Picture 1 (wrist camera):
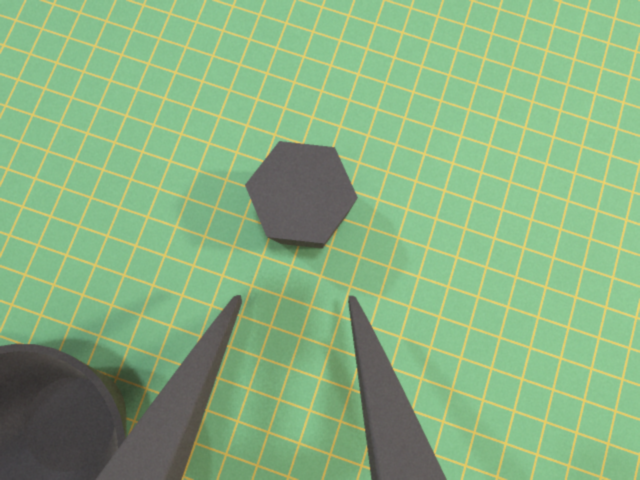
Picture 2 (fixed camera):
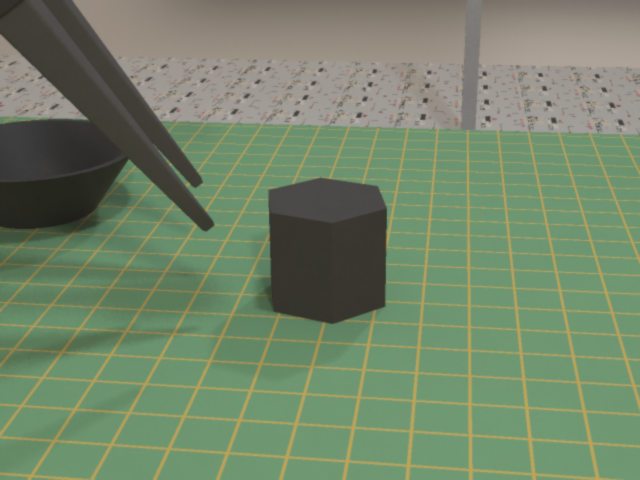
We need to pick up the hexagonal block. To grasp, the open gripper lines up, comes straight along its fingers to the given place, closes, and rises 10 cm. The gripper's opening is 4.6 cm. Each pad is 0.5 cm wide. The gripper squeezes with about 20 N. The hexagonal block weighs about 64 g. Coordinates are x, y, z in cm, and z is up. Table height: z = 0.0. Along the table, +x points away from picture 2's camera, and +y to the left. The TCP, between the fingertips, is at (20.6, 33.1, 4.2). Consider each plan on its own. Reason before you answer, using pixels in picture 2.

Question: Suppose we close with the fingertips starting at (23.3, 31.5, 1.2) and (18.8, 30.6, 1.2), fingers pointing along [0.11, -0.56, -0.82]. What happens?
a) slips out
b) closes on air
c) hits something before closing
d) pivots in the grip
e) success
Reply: Open fingertips: (253, 249) and (269, 296)
Their height above the table: 1.2 cm
Way in: clear.
Between the pads: nothing. They close 0.1 cm to the side of it.
Answer: b

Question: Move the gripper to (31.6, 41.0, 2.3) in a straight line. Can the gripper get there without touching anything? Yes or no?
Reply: Path of the gripper's tip: (204, 205) to (68, 164)
Height above the table: 4.2 cm to 2.3 cm
After 7.6 cm, a finger hits the bowl at (113, 163).
Answer: No
